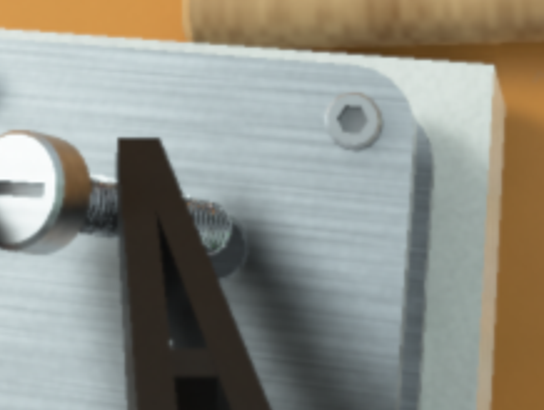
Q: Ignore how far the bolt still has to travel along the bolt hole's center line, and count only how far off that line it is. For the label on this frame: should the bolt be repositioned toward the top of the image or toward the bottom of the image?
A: Bottom

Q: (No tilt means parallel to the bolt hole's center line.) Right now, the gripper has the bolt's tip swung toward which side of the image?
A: Right
